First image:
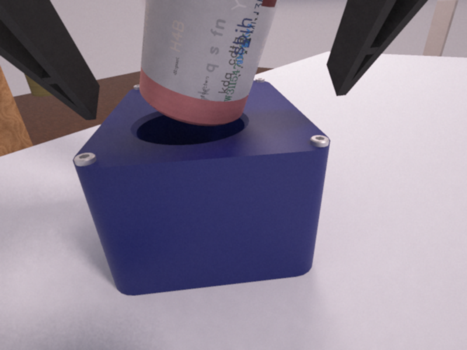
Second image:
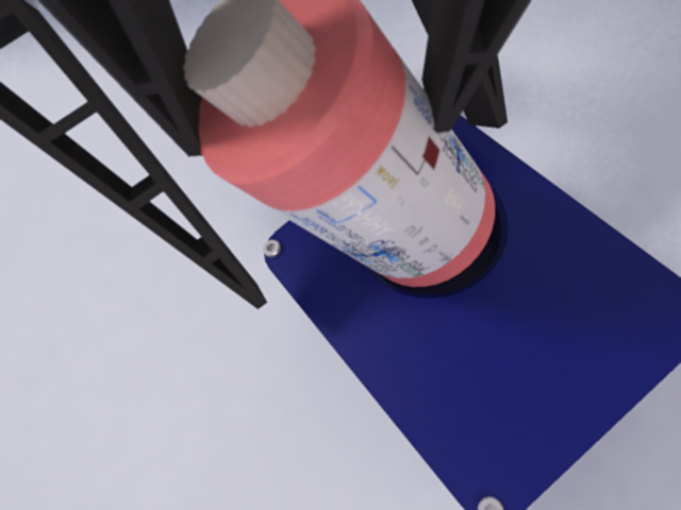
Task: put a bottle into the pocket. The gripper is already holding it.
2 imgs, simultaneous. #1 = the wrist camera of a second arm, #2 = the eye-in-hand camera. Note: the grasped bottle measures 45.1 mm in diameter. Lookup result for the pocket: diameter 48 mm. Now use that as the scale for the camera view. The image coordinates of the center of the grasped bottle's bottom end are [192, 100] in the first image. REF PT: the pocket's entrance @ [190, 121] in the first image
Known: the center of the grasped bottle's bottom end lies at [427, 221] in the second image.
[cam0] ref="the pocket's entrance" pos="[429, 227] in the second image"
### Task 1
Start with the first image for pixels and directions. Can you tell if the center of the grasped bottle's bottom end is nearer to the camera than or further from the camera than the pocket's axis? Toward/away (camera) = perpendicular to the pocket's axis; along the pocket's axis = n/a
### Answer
Further
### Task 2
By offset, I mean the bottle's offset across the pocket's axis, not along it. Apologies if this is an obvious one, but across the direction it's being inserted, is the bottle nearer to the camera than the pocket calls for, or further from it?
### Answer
further
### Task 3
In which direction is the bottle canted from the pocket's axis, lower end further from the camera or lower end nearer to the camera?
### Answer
Further
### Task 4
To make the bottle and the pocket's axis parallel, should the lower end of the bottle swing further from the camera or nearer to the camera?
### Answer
Nearer
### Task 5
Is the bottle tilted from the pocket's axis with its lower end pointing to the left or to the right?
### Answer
Left
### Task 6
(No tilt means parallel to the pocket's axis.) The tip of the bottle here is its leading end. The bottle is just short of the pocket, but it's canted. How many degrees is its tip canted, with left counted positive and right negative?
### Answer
+16°
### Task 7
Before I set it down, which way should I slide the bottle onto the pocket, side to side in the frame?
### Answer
Left
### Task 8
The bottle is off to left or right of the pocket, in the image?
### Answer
Right
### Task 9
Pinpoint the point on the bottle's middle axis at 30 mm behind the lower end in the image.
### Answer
[207, 27]
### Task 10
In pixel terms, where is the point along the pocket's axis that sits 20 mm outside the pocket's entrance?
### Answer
[185, 75]
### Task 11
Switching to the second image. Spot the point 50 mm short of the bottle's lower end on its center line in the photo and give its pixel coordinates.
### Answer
[345, 146]
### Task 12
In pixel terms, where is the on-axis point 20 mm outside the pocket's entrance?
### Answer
[424, 198]
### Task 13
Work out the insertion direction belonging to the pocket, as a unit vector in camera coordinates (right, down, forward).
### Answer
[0.23, 0.39, 0.89]
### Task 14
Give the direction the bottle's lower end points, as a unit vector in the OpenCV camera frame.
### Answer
[0.54, 0.31, 0.78]
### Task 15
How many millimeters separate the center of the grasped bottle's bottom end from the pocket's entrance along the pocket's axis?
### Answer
9.0 mm
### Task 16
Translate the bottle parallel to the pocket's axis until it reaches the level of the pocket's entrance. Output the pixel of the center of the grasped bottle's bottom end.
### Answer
[429, 233]
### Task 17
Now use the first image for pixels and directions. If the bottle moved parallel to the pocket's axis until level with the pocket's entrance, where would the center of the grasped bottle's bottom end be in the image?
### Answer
[194, 120]
